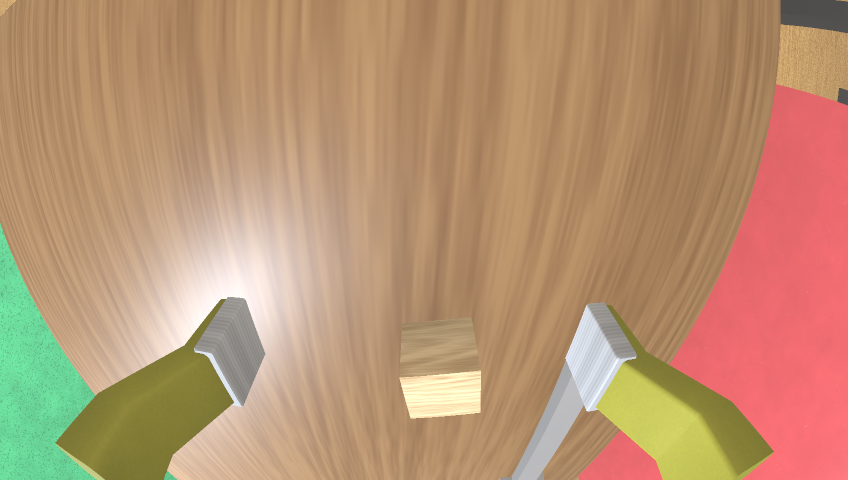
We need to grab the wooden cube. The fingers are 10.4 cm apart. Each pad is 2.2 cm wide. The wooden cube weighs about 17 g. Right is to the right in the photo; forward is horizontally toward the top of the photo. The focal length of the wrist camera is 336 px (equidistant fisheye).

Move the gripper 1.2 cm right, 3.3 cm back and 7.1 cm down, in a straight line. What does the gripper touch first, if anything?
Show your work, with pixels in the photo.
Path of the gripper's tip: [415, 337] to [439, 286]
Height above the table: 3.8 cm to -3.4 cm
After 4.3 cm, a finger hits the table at [293, 277].
Answer: The table
